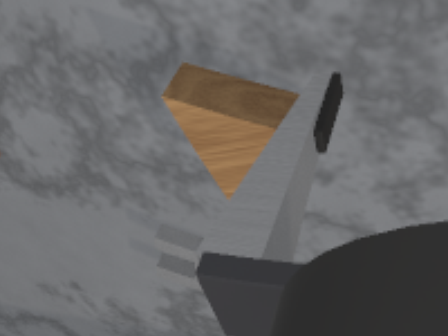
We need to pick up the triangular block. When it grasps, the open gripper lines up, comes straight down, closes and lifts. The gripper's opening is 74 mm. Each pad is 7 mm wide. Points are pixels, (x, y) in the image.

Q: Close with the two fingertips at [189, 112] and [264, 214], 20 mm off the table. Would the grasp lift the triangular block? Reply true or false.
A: false
